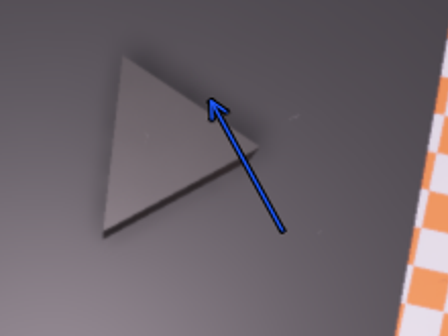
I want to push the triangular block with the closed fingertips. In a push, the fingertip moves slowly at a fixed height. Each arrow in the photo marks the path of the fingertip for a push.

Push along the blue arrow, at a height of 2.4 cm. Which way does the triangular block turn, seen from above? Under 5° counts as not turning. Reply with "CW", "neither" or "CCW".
CCW

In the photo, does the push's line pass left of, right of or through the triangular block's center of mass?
Right of it

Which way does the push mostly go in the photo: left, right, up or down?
up

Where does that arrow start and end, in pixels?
From (282, 230) to (211, 101)
